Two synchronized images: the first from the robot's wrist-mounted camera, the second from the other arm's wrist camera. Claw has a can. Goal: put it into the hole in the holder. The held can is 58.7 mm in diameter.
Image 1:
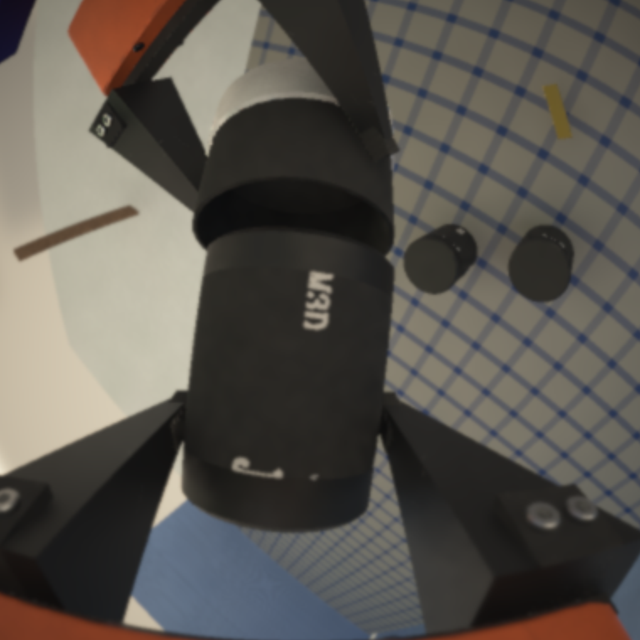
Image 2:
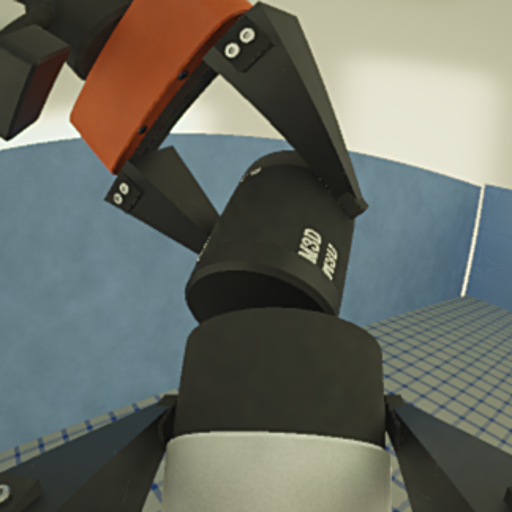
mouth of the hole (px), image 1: (292, 239)
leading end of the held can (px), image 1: (301, 259)
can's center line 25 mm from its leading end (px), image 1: (291, 337)
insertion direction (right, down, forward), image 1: [0.05, -0.98, 0.19]
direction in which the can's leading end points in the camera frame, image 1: [0.11, -0.99, 0.02]
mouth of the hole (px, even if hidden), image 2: (283, 358)
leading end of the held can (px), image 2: (257, 320)
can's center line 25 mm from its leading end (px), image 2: (273, 270)
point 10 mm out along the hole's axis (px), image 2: (284, 333)
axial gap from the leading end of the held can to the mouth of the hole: 13 mm
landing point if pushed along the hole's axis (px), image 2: (254, 352)
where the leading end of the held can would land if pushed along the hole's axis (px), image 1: (304, 224)

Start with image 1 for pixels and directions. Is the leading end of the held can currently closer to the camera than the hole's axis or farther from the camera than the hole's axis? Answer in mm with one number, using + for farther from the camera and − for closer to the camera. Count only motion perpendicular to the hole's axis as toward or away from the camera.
-11

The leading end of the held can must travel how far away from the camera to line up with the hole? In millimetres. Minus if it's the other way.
11

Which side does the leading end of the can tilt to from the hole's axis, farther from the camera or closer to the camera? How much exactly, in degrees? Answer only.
11° closer

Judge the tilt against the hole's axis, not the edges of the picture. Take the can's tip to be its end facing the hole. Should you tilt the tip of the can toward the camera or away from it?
away

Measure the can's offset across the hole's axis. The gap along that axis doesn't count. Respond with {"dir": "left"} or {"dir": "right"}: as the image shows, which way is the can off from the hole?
{"dir": "right"}

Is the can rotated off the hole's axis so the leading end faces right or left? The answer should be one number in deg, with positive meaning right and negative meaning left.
2

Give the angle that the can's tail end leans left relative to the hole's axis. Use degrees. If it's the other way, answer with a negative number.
2

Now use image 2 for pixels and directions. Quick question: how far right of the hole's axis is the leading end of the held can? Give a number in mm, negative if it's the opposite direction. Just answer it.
-11

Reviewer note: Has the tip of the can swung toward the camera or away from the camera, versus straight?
The tip has swung 4° toward the camera.

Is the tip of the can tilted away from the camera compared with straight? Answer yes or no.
no

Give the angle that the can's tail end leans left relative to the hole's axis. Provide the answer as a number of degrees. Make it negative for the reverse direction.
-10

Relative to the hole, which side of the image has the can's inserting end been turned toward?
Left
